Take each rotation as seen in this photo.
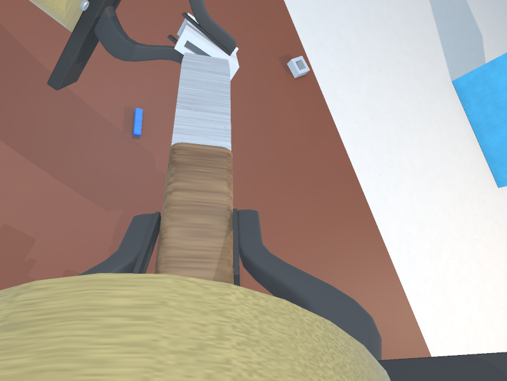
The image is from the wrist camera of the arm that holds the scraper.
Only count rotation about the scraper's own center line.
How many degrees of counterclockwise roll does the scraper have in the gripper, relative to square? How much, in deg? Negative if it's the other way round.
-12
